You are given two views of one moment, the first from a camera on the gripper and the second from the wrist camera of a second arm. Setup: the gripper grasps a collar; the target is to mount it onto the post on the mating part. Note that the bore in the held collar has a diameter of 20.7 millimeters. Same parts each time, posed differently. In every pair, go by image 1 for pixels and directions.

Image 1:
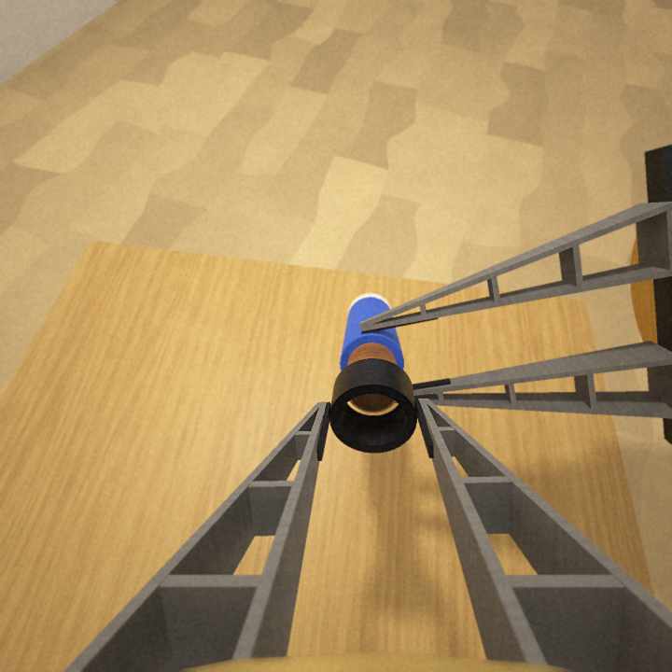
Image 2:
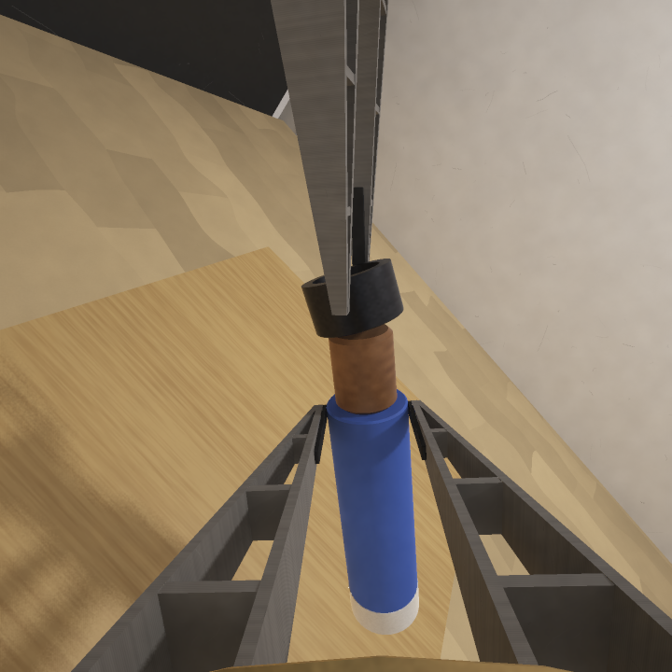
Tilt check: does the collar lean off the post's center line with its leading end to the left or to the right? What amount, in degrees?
Right, 1.4°

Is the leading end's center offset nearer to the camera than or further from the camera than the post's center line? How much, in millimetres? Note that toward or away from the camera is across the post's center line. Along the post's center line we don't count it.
0 mm

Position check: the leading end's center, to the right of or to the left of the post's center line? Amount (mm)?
0 mm

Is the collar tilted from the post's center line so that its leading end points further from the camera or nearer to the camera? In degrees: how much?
Nearer, 11.5°
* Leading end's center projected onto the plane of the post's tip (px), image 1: (372, 388)
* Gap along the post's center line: 3 mm

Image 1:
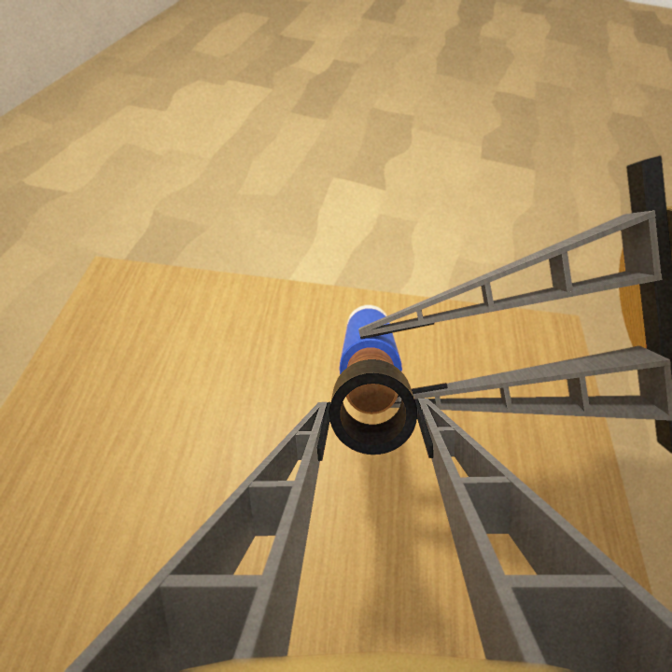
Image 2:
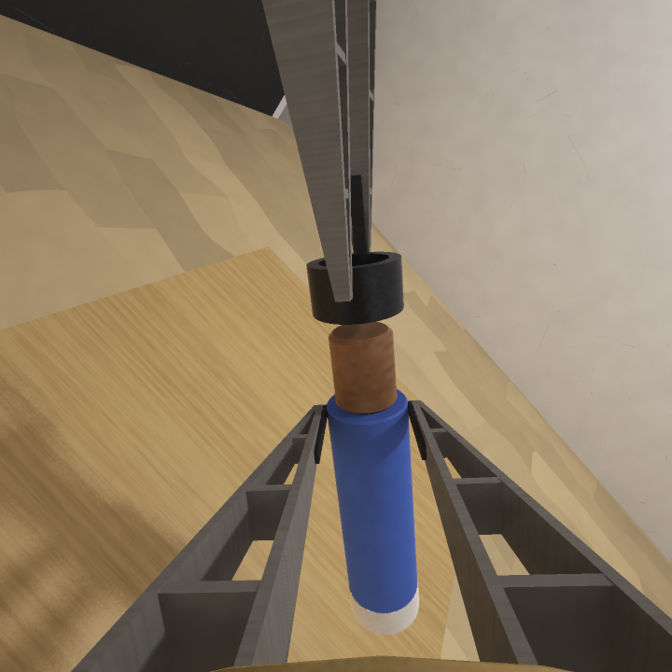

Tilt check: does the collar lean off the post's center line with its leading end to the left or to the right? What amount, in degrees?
Left, 0.1°

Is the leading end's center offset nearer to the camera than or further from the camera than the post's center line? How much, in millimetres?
0 mm

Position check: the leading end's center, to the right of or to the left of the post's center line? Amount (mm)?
0 mm

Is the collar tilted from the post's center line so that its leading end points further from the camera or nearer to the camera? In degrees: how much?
Further, 0.1°
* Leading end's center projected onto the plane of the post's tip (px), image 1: (371, 390)
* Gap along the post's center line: 6 mm

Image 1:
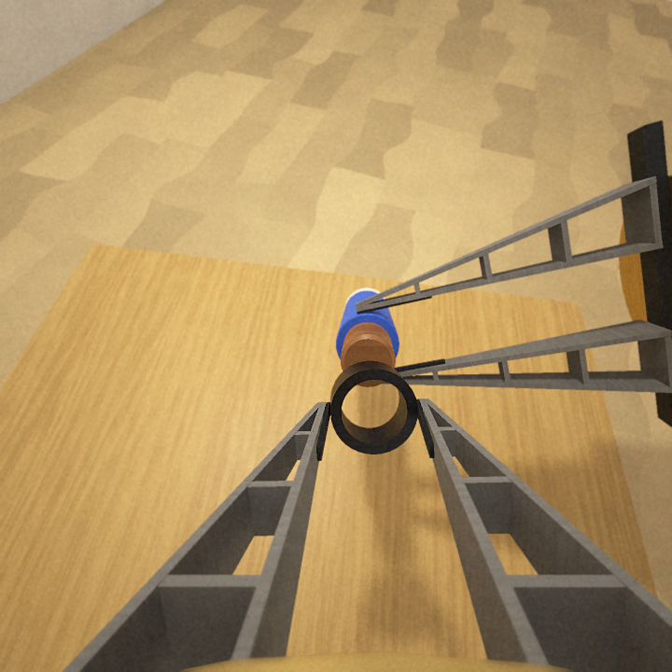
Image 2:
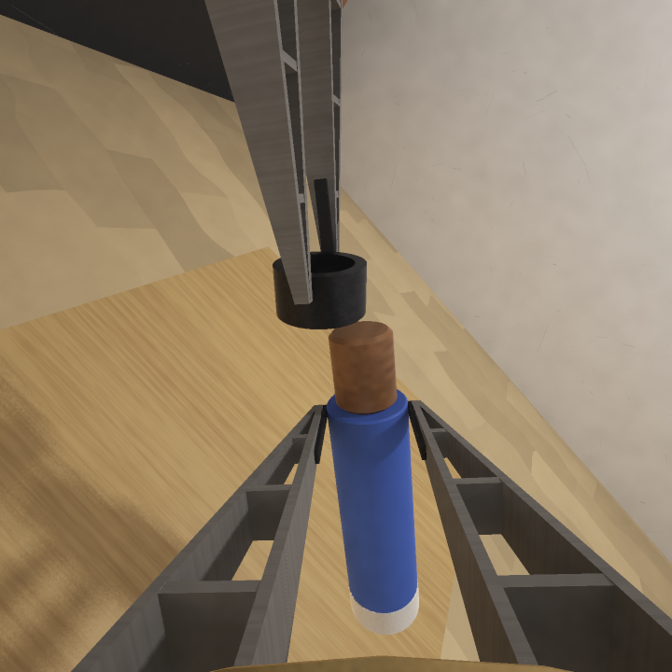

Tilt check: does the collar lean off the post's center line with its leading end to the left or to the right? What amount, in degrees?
Left, 5.0°

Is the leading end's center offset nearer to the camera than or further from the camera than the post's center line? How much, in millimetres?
Further, 12 mm

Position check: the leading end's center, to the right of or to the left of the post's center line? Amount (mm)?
0 mm

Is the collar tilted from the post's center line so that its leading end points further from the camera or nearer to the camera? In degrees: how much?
Further, 6.7°
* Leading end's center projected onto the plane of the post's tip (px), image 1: (369, 392)
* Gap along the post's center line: 6 mm

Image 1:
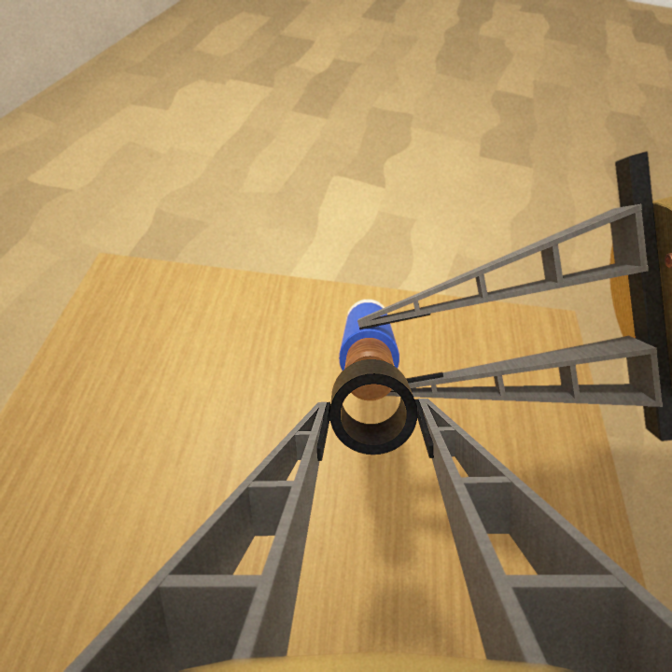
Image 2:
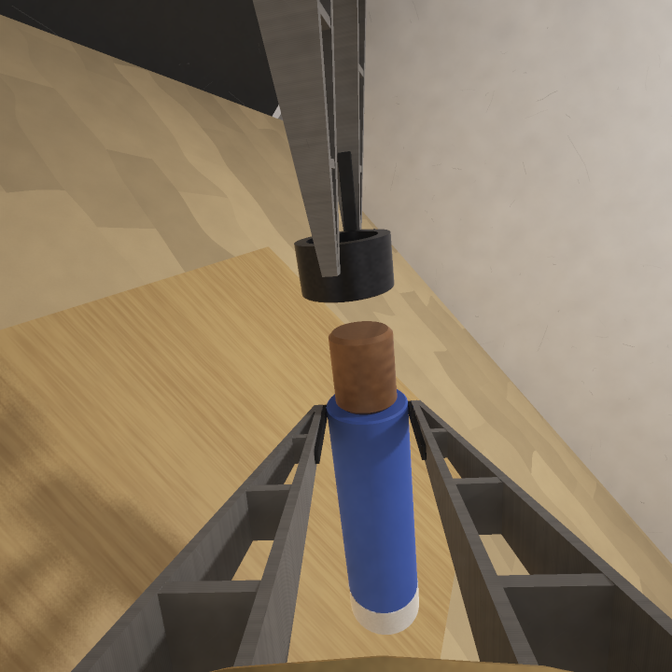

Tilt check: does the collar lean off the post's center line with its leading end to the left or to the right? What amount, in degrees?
Left, 2.0°

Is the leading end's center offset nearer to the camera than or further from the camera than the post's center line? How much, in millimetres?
Further, 3 mm

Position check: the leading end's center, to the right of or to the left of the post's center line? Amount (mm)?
0 mm

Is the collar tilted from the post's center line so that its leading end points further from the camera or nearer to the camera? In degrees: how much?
Nearer, 0.5°
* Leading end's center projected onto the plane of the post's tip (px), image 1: (370, 383)
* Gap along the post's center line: 13 mm

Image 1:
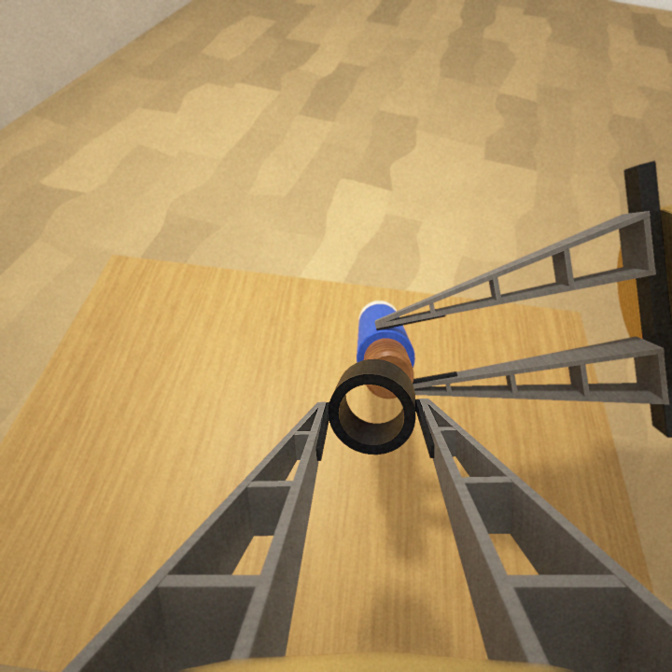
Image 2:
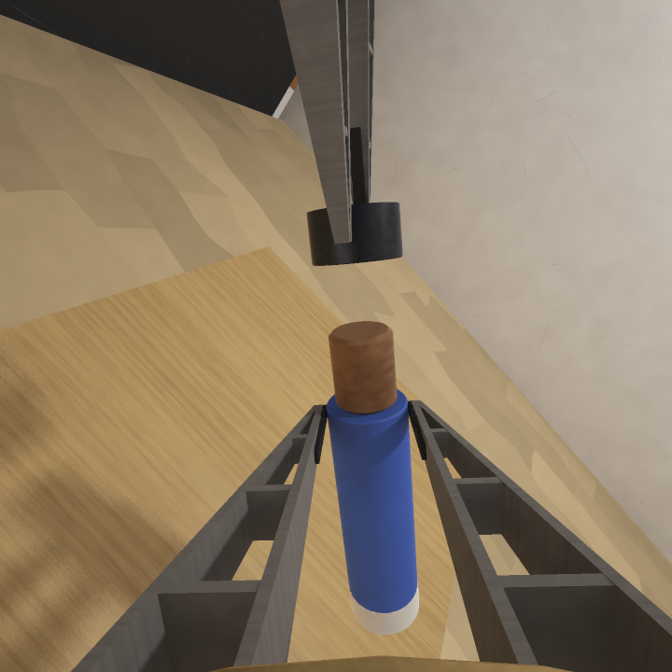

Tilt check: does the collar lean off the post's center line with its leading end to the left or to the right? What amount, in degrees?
Right, 6.5°

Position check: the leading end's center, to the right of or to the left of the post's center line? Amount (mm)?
Left, 6 mm

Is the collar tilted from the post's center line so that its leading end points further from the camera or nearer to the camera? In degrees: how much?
Nearer, 0.7°
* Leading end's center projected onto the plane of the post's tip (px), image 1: (373, 377)
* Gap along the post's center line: 20 mm

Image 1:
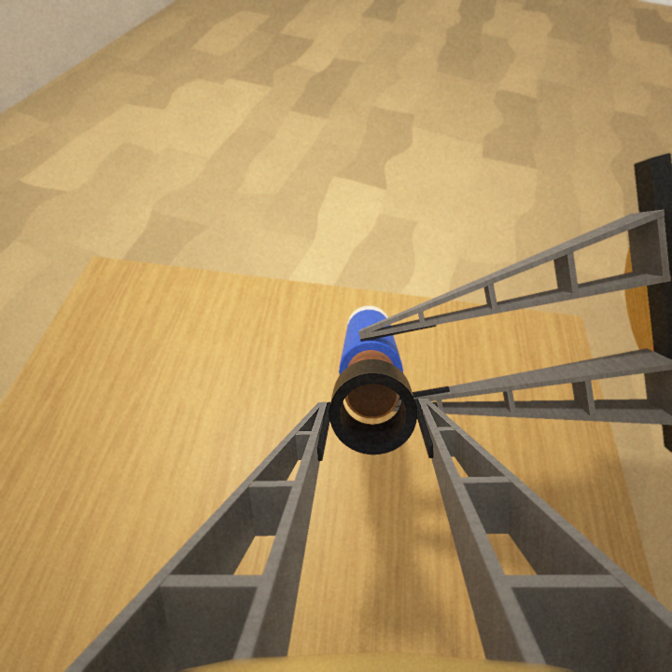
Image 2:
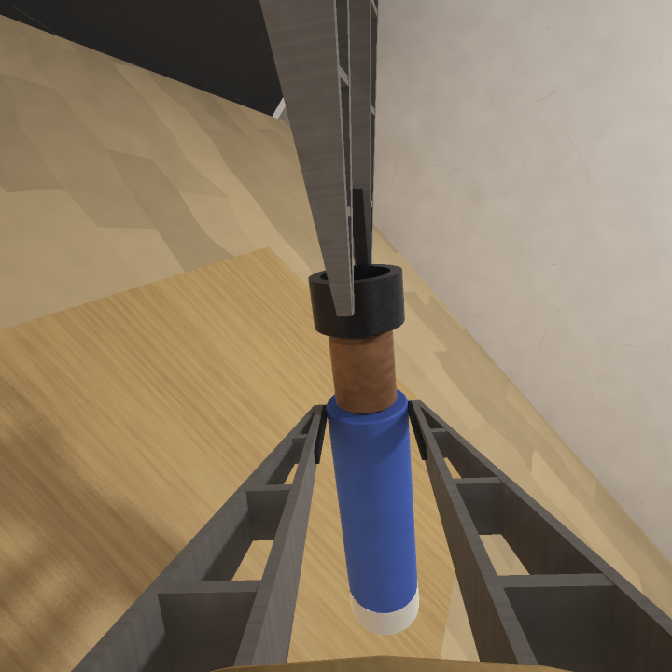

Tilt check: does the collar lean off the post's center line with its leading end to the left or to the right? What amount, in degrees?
0.0°

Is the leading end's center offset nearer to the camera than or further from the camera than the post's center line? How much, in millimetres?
0 mm

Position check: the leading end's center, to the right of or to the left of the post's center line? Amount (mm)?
0 mm

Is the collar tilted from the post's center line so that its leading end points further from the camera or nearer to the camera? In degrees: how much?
0.0°
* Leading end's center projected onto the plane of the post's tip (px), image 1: (371, 394)
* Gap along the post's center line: 2 mm
